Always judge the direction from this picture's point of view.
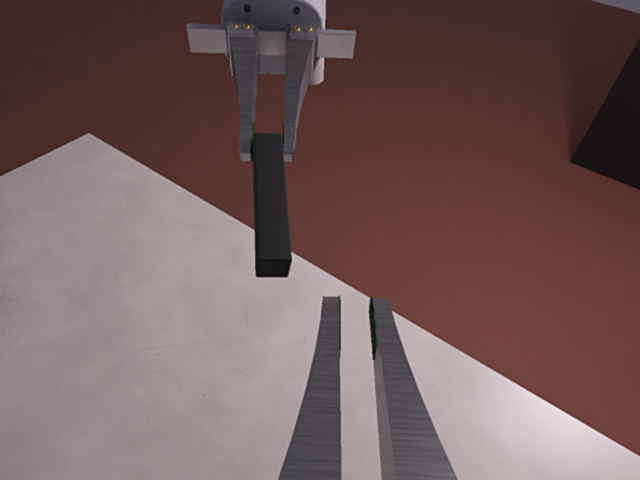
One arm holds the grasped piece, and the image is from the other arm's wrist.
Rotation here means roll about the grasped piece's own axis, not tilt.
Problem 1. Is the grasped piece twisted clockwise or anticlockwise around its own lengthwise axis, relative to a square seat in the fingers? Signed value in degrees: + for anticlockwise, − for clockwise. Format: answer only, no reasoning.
-6

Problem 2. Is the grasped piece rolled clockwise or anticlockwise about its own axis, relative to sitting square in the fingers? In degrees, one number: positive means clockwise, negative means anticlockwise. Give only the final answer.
6

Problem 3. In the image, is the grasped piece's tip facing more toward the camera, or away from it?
toward
